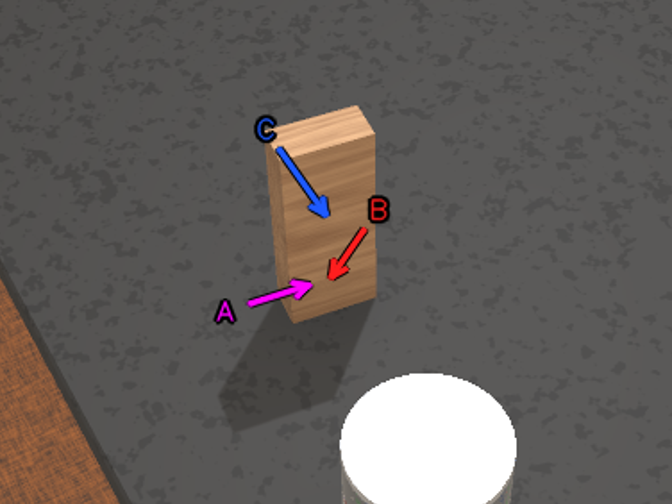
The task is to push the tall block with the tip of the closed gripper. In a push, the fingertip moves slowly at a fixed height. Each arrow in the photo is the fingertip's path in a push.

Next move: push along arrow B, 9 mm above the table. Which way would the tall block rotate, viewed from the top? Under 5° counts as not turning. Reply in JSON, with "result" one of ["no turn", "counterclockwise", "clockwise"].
{"result": "clockwise"}
